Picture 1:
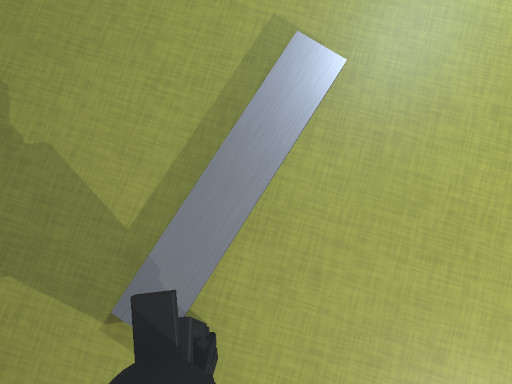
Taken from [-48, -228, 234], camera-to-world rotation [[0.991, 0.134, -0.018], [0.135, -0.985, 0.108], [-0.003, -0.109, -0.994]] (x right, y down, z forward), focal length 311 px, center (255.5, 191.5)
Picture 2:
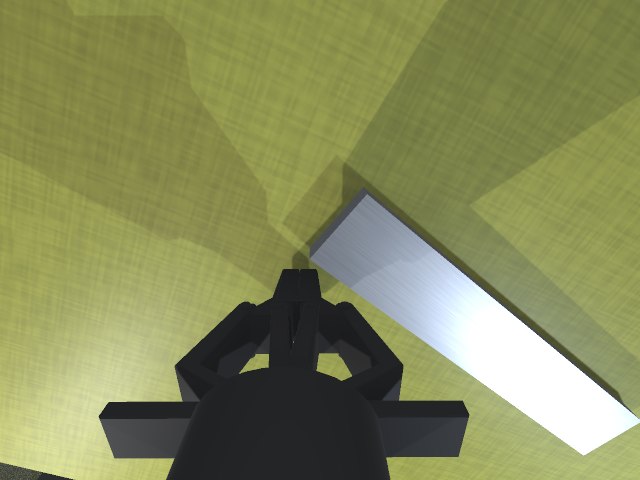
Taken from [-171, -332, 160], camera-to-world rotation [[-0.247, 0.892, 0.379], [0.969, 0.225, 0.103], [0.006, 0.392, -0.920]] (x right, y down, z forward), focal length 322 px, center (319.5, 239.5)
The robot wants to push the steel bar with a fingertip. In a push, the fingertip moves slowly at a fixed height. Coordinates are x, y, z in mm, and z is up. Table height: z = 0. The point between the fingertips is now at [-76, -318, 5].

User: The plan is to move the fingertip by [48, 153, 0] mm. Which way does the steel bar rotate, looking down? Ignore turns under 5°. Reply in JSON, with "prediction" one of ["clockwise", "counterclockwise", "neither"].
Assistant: {"prediction": "neither"}

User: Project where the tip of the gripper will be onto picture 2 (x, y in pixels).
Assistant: [508, 395]

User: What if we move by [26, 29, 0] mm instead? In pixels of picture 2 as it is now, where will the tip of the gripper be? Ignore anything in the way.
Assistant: [336, 334]
